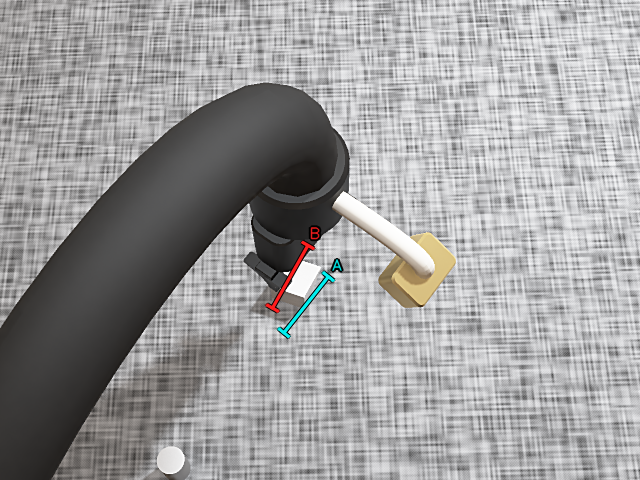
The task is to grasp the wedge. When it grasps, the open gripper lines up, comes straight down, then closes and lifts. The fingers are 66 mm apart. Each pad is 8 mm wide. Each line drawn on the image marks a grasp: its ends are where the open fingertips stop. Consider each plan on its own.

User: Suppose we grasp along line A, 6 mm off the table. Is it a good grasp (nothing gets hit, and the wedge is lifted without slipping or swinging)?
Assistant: No.

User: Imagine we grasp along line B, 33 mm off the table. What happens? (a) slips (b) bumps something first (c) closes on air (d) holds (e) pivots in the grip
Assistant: c

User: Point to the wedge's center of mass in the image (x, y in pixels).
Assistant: (294, 284)
